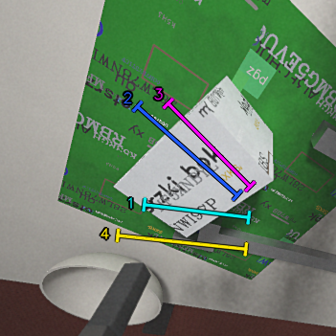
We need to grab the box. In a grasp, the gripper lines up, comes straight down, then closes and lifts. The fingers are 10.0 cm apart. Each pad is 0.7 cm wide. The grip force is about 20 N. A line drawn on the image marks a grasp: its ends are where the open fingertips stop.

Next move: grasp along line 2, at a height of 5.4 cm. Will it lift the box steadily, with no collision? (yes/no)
yes
